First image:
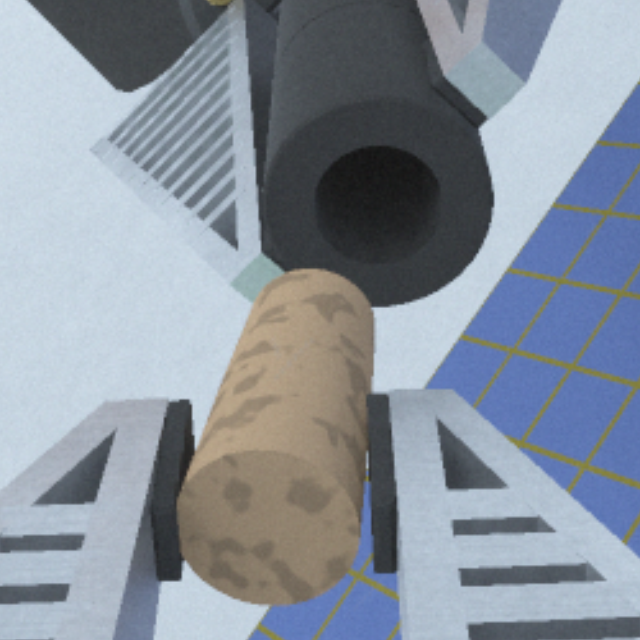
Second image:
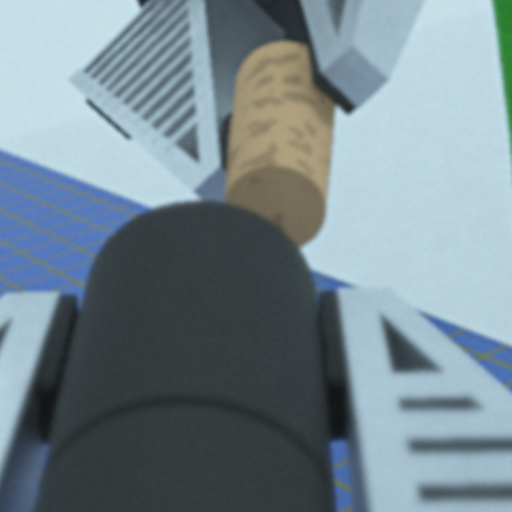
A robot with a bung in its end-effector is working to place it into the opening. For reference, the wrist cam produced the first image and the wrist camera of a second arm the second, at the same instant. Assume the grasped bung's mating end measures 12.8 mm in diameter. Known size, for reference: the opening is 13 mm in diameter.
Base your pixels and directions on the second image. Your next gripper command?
Swing the bung's back end 3.7 deg to the left and 4.4 deg away from the viewer, pivoting on its leading end. Move the bung 8 mm to the left and 2 mm away from the viewer. Then guide it straight in.
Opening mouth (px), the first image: (378, 205)
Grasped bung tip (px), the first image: (312, 325)
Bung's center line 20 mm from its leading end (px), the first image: (285, 444)
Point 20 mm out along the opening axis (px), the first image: (385, 297)
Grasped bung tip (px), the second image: (275, 210)
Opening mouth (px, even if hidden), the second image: (201, 301)
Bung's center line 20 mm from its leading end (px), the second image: (282, 127)
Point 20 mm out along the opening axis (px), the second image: (207, 210)
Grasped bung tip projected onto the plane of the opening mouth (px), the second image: (278, 287)
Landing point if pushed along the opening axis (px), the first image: (313, 246)
